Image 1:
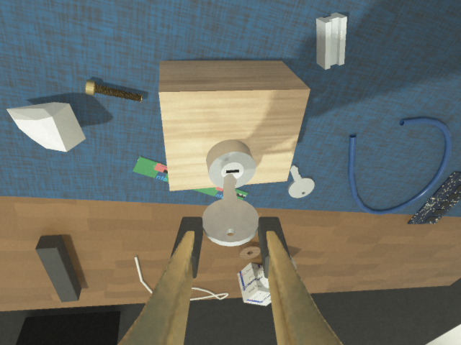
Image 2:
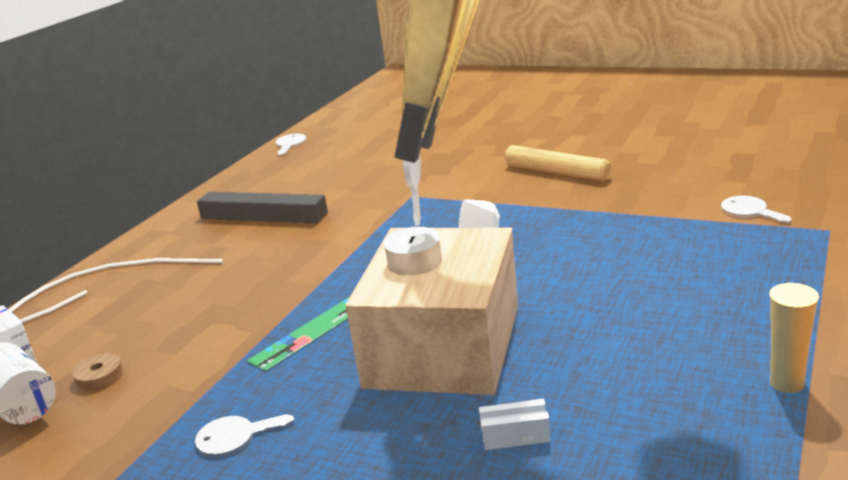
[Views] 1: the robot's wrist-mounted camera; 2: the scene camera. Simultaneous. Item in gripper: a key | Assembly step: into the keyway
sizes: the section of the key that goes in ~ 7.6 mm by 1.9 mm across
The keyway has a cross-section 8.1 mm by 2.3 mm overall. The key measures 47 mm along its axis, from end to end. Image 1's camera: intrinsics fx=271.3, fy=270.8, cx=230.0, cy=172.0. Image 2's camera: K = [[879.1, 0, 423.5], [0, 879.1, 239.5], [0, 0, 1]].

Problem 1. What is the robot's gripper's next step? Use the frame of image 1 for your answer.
Swing the key's tail end 11 degrees right and 3 degrees to the far side, pivoting on its tip. Twist it 3 degrees clockwise, as seen from its tail end. Move the key 1.8 mm right and 3.9 mm to the far side. Then guide it straight in.
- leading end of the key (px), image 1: (230, 175)
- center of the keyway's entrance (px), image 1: (232, 171)
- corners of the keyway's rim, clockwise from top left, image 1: (226, 170), (239, 169), (239, 172), (225, 173)
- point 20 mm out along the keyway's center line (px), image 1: (239, 194)
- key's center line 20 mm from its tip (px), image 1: (230, 200)
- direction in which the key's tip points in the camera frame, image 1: [0.00, -0.64, 0.77]
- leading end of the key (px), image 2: (417, 225)
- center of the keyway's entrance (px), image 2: (411, 239)
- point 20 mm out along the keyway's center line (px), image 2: (406, 204)
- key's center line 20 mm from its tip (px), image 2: (414, 186)
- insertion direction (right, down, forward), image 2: [0.12, 0.89, 0.45]
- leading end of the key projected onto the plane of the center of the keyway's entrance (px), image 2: (419, 237)
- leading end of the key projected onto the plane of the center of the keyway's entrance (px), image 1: (228, 167)
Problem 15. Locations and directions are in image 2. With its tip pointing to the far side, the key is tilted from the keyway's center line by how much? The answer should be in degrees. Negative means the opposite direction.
-11
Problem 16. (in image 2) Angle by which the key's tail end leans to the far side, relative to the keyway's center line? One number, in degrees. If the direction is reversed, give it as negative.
11
